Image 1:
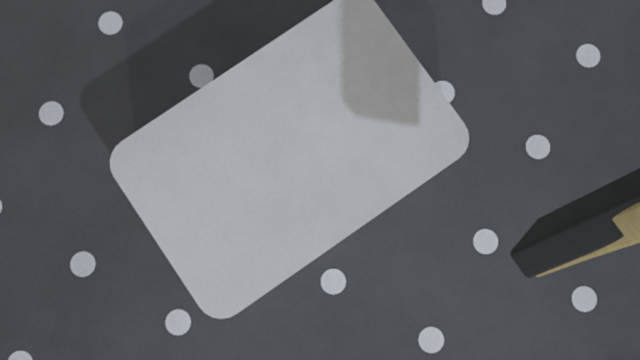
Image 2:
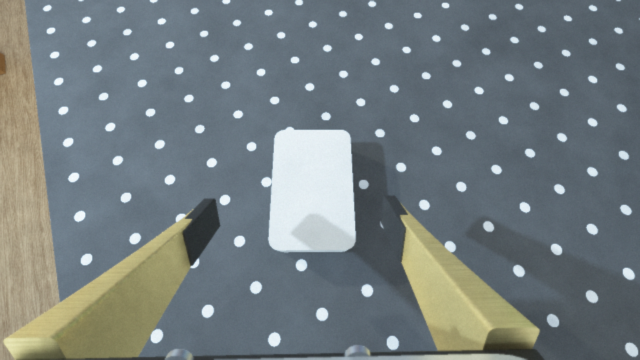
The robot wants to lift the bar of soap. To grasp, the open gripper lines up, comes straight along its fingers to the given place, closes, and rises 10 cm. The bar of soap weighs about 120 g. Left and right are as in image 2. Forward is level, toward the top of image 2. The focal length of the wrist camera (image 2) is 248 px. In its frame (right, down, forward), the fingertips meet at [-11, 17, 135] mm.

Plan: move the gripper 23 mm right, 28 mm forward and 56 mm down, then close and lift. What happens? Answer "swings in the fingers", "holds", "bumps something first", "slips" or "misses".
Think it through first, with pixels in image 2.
Open fingertips: [279, 192] and [391, 190]
Their height above the table: 11 mm
Way in: a finger hits the bar of soap at [269, 218].
Answer: bumps something first

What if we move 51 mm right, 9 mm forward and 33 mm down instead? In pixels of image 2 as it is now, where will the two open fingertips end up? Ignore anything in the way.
[313, 209] and [443, 206]

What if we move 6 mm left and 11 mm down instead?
[215, 216] and [367, 213]

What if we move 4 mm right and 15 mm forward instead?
[229, 186] and [387, 183]

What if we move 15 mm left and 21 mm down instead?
[207, 219] and [349, 216]

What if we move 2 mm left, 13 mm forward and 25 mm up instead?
[197, 173] and [388, 170]

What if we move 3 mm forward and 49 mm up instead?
[167, 176] and [413, 172]

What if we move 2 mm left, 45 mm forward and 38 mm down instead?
[242, 163] and [361, 162]

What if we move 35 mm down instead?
[238, 222] and [369, 220]
